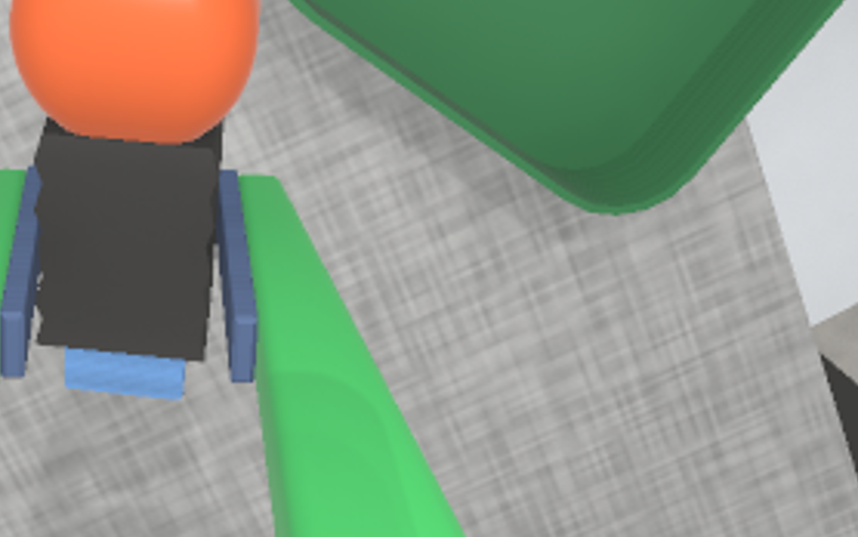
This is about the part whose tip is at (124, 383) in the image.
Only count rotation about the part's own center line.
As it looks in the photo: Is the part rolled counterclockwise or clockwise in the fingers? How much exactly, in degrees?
clockwise, 6 degrees
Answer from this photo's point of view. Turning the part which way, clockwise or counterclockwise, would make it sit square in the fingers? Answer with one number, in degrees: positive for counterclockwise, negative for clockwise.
6
